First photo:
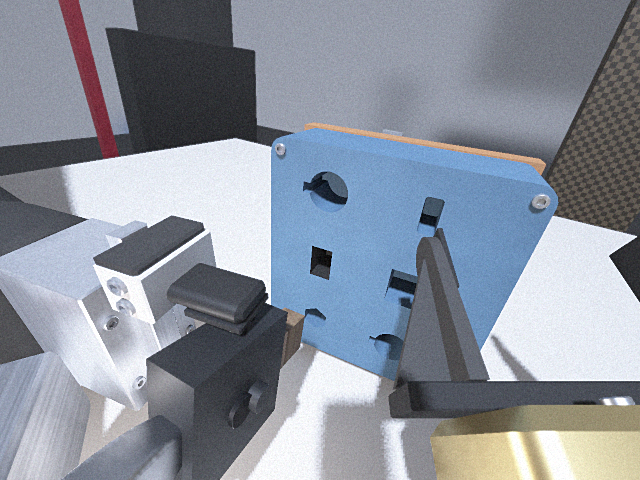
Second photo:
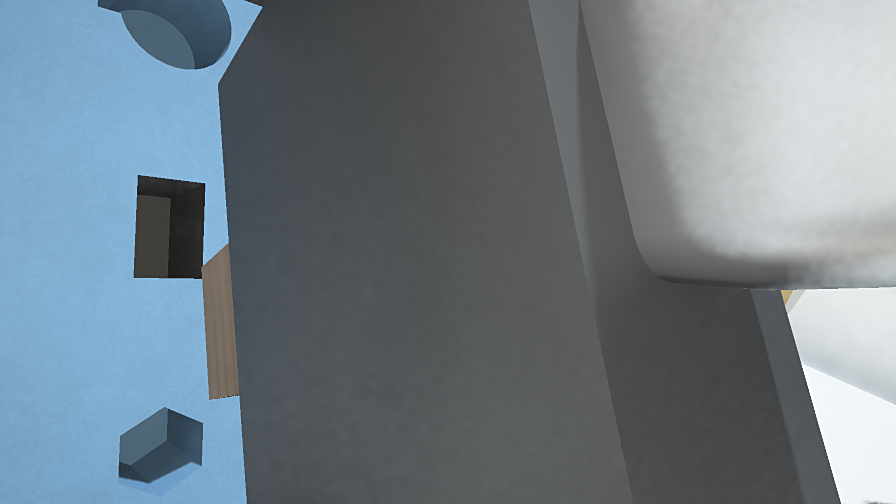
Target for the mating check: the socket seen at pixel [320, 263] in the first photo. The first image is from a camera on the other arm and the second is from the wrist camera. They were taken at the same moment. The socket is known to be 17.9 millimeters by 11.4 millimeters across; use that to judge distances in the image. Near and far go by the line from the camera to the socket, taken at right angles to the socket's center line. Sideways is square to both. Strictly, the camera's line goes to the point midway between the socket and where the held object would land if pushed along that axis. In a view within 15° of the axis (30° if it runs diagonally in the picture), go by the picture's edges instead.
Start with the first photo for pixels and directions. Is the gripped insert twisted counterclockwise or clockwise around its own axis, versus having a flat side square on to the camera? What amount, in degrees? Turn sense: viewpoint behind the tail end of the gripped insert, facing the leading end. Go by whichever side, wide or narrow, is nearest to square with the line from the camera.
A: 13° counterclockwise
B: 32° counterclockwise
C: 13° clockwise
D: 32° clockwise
B
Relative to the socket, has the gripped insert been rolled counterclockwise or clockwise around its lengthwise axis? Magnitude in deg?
1° counterclockwise
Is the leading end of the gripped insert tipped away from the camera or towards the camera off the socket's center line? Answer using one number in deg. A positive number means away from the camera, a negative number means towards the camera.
10
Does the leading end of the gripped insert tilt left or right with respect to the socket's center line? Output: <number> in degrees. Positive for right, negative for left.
8
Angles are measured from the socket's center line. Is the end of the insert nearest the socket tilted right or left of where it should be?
right
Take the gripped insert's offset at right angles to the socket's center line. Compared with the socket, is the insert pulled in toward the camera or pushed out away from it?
Pushed out
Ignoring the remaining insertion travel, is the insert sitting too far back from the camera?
Yes.
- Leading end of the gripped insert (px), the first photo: (293, 326)
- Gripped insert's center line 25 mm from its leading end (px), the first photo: (259, 358)
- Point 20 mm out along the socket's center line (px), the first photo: (303, 284)
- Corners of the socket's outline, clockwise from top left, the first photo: (312, 245), (332, 251), (329, 280), (309, 273)
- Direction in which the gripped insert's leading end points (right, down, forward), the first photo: [0.43, -0.22, 0.88]
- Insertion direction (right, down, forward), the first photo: [0.40, -0.43, 0.81]
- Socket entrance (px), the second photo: (171, 228)
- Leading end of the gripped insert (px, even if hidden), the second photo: (244, 329)
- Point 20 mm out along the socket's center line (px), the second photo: (208, 218)
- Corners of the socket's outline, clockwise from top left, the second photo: (137, 174), (205, 183), (202, 278), (133, 277)
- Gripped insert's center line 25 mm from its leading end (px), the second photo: (323, 292)
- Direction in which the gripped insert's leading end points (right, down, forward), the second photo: [-0.60, 0.26, 0.76]
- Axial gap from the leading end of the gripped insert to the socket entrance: 3.16 cm
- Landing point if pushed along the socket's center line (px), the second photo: (176, 319)
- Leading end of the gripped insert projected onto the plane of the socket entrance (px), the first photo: (320, 288)
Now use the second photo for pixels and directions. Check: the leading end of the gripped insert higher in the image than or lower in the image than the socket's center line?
Lower
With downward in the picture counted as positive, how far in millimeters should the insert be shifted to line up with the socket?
-16.4 mm
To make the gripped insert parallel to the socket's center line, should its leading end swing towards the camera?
Yes
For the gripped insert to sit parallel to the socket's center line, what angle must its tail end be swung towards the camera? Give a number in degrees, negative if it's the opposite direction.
-3
